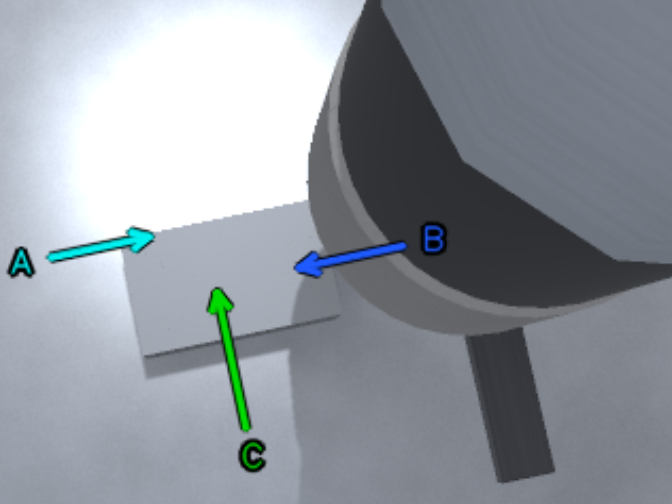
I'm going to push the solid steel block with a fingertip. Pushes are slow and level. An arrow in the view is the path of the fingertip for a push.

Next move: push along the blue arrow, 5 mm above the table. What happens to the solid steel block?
It slides along with almost no turn.
